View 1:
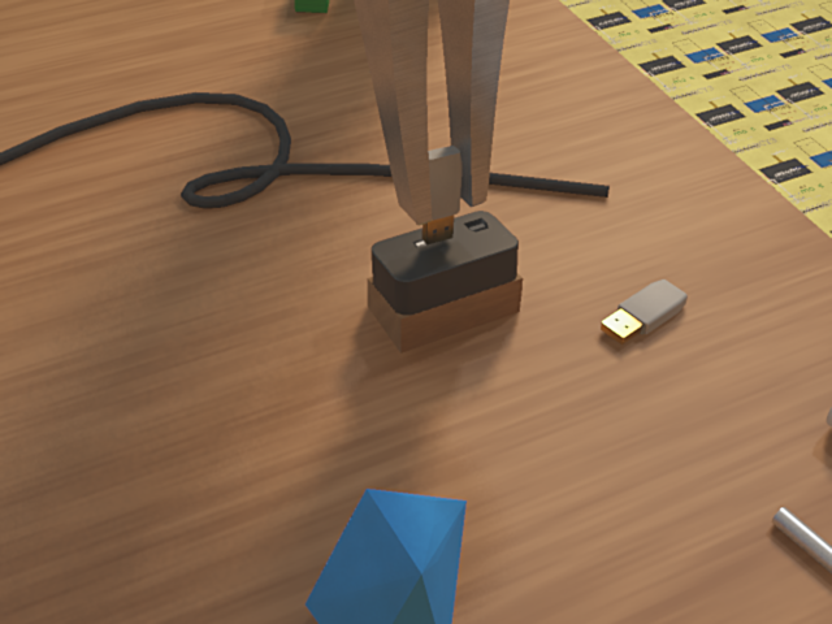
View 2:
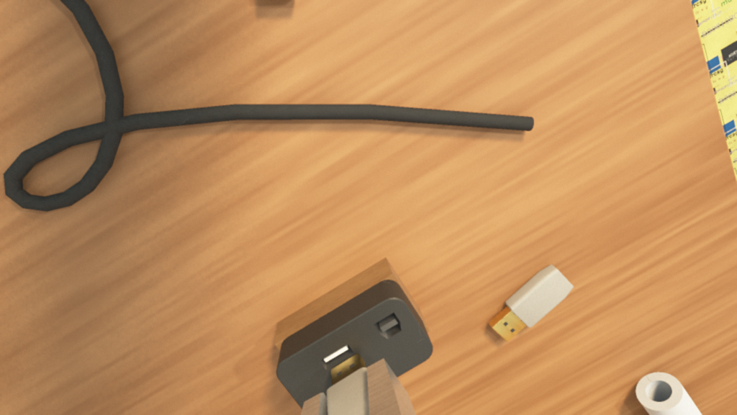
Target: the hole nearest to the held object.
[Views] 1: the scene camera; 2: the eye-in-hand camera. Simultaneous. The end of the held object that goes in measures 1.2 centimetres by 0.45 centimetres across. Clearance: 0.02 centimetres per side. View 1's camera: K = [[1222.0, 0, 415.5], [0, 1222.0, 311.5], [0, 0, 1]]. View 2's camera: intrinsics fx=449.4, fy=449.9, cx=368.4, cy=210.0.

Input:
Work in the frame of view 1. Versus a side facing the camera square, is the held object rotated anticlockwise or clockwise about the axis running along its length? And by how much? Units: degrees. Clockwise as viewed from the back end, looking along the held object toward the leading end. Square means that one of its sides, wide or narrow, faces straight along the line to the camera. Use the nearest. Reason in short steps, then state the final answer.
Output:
Across its leading end, its midline runs from (424, 242) to (450, 235)
Square to the camera, that would run from (422, 238) to (452, 239)
So it's rolled about 30° anticlockwise
Final answer: Anticlockwise, 30°
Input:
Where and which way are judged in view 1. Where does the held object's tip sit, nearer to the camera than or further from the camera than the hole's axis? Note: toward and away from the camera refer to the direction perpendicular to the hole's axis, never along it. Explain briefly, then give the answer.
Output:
View 1: leading end at (437, 239), hole at (428, 240)
View 2: leading end at (347, 365), hole at (337, 357)
Let g be the gap along the axis, d the offset away from view 1's camera, and s the offset to the right in view 1
s ≈ 3.6 mm
In view 1 it looks 0.6 mm out along the axis: 0.82 g + 0.57 d = 0.6
In view 2 it looks 3.0 mm out along the axis: 0.54 g - 0.84 d - 0.05 s = 3.0
Solving: g = 2.3 mm, d = -2.3 mm
Final answer: Nearer
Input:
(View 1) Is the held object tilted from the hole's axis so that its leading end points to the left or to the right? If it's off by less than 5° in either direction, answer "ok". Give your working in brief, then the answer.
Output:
Leading end at (437, 239)
30 mm back along its center line: (440, 173)
If it were straight, that would be at (436, 174)
The difference has a component of 3.6 px to the right
At about 2.62 px/mm, that's 3.6 / 2.62 = 1.4 mm
Its back end leans asin(1.4 / 30) = 3° that way, so its leading end points to the left
Final answer: ok
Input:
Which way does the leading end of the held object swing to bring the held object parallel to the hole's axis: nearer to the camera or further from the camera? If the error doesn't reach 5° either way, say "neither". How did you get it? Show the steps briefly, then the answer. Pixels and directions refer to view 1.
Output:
Leading end at (437, 239)
30 mm back along its center line: (440, 173)
If it were straight, that would be at (436, 174)
The difference has a component of 1.1 px further from the camera
At about 1.39 px/mm, that's 1.1 / 1.39 = 0.8 mm
Its back end leans asin(0.8 / 30) = 2° that way, so its leading end points nearer to the camera
Final answer: neither
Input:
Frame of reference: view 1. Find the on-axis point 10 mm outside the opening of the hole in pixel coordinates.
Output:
(428, 220)
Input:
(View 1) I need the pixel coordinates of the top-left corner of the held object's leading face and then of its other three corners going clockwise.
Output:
(421, 239), (448, 232), (453, 238), (426, 245)
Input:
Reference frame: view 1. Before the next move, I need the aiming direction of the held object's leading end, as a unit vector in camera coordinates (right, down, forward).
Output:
[-0.03, 0.80, 0.60]
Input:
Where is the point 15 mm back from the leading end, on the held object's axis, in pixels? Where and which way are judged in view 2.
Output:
(351, 390)
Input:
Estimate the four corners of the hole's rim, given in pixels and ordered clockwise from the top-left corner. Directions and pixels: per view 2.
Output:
(319, 360), (347, 344), (354, 353), (326, 370)
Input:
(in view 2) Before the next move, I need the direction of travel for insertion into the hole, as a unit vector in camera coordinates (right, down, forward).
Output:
[-0.08, -0.25, 0.96]
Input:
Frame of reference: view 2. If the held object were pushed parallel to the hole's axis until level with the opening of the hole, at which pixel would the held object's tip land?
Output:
(347, 361)
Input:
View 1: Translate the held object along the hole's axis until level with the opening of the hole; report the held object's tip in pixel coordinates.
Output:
(437, 243)
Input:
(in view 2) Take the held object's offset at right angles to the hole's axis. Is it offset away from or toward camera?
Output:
Away
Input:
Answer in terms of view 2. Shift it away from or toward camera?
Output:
Toward
